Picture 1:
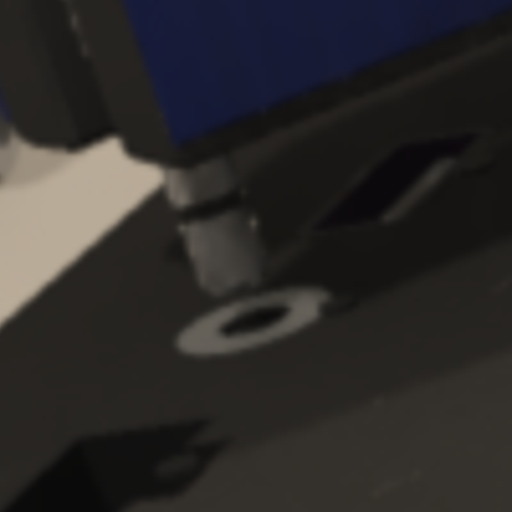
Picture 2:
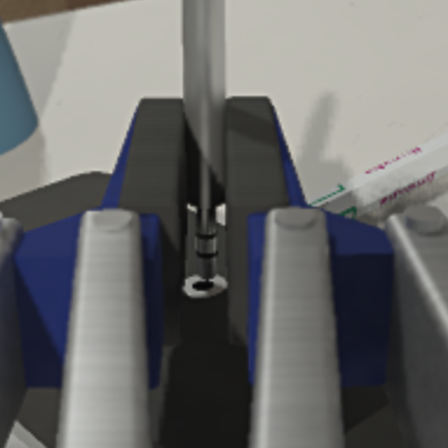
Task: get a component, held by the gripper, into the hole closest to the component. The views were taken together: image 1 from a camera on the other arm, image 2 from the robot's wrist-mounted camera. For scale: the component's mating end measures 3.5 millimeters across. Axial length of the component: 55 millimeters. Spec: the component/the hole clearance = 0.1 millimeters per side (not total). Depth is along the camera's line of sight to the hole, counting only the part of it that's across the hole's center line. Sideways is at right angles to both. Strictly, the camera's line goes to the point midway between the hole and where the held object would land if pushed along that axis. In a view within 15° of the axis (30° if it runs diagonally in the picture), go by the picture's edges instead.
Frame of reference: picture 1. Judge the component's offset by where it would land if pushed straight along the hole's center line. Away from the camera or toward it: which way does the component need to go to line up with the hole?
toward
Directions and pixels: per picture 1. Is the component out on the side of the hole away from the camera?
Yes
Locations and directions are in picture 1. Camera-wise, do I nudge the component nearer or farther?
nearer
